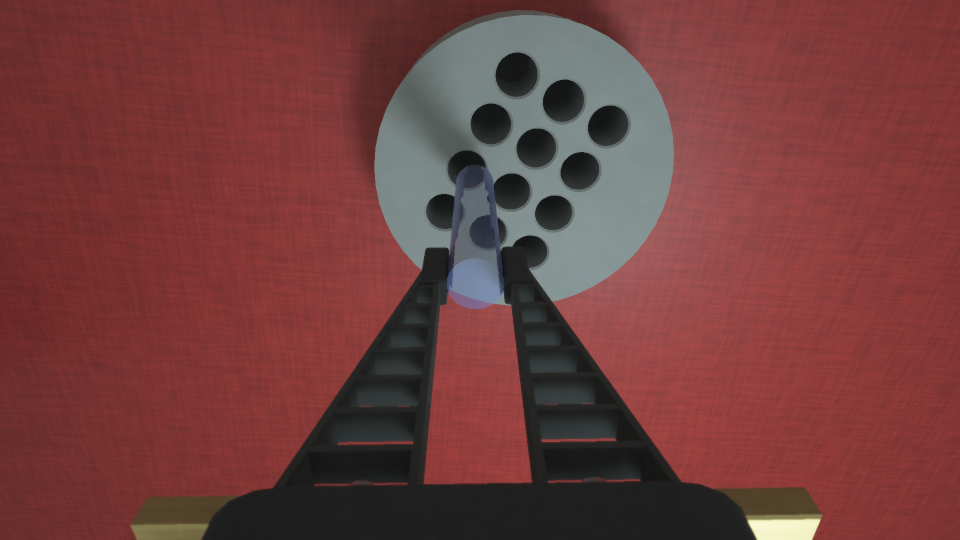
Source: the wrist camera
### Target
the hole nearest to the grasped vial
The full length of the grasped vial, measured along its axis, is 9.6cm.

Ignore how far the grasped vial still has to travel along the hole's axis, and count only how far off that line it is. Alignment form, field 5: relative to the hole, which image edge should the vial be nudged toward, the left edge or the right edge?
Left edge
